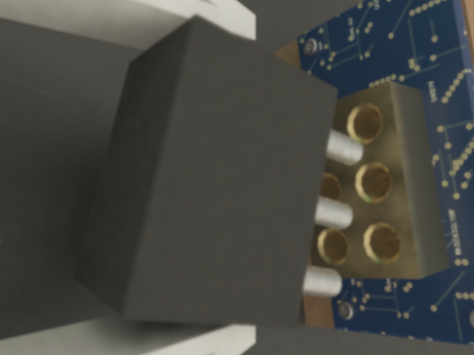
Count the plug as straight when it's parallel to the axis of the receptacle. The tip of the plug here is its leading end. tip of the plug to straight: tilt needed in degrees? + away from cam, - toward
+7°
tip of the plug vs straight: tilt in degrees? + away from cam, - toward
-7°
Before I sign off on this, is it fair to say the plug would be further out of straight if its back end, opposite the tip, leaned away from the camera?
Yes
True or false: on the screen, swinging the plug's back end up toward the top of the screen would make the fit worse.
True
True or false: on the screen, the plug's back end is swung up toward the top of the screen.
True
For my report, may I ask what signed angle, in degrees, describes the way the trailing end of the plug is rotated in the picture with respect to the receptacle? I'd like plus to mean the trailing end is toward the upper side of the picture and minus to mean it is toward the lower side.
+15°
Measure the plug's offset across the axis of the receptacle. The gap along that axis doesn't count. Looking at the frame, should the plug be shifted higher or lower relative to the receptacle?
Higher
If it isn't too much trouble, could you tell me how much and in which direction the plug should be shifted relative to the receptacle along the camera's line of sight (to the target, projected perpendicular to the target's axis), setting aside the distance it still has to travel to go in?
0.8 mm toward the camera
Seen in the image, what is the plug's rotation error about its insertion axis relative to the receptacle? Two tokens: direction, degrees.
clockwise 9
